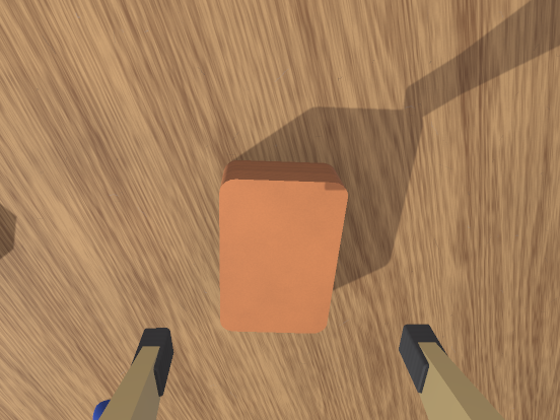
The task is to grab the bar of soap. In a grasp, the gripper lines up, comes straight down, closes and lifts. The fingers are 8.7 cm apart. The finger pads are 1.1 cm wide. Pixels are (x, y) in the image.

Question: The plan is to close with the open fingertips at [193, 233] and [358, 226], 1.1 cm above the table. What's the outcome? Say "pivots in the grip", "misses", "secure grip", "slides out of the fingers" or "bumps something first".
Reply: secure grip
